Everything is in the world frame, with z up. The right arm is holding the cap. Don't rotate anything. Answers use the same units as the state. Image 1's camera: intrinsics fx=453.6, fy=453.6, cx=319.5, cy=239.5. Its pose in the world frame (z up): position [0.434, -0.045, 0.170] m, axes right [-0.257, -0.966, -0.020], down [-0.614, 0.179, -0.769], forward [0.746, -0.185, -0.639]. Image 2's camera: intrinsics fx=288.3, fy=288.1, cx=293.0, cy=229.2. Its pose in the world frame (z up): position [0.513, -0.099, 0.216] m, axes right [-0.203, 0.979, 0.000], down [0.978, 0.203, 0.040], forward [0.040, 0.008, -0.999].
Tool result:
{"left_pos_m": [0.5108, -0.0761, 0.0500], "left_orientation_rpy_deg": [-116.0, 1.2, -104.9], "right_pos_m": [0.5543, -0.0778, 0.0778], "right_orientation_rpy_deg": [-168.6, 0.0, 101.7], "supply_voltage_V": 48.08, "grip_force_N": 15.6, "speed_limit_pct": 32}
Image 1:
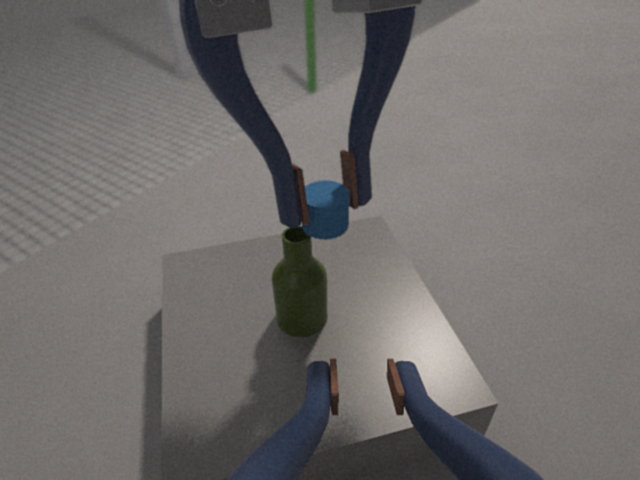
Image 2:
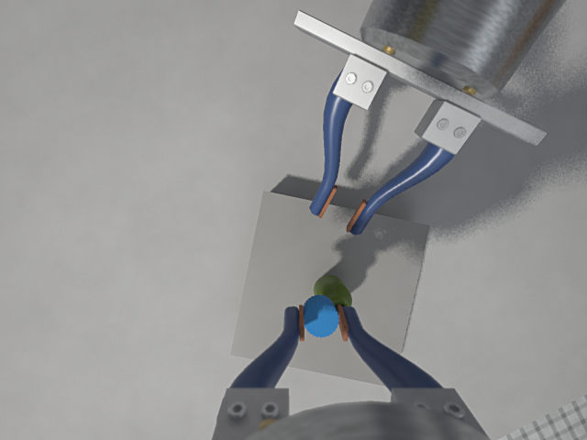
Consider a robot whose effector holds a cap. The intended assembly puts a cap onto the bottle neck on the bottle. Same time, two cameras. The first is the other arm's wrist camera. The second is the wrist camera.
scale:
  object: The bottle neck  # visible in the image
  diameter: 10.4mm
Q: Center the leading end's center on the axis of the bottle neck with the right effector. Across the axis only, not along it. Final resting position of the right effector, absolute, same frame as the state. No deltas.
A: [0.5530, -0.0670, 0.0778]
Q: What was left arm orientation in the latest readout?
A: [-116.0, 1.2, -104.9]
